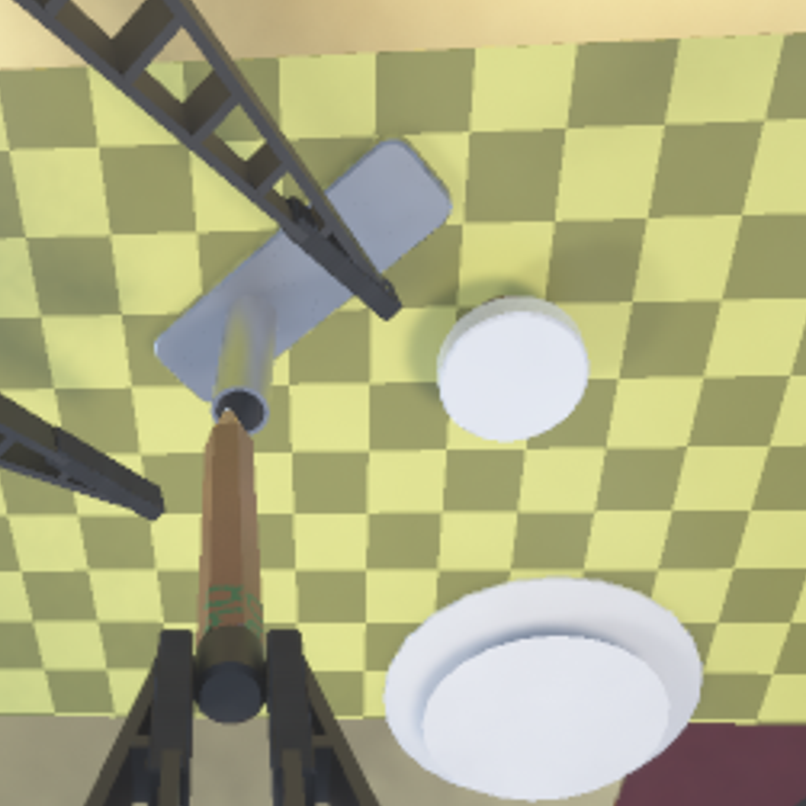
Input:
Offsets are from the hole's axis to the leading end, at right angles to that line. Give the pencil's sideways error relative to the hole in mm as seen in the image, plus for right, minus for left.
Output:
-3 mm

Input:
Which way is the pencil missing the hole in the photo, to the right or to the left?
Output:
It's missing it to the left.

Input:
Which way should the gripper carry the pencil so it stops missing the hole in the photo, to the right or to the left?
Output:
It should carry it to the right.

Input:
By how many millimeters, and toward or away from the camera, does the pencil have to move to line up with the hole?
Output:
20 mm away from the camera.

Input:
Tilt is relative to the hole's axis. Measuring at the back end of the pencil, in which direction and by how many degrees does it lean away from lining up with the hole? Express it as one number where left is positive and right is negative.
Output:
-3°

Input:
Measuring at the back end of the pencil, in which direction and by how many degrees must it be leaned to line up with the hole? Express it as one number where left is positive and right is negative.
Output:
+3°

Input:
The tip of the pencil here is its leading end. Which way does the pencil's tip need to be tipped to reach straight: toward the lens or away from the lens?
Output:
Toward the lens, by 14°.

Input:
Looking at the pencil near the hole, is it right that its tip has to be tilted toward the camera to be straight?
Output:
Yes
